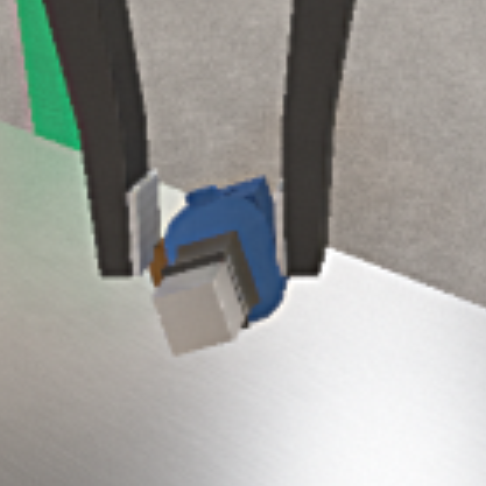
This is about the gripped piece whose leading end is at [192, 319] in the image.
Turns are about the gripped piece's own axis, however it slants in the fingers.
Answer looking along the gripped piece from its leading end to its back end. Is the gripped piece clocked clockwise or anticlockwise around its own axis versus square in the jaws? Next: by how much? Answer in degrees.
anticlockwise, 16.4 deg

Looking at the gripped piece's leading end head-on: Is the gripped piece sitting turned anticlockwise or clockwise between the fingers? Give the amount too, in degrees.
anticlockwise, 16.4 deg

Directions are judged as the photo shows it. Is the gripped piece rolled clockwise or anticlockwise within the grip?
anticlockwise

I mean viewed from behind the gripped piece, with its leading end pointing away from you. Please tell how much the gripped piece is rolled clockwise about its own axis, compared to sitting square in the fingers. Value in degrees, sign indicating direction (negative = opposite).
16.4
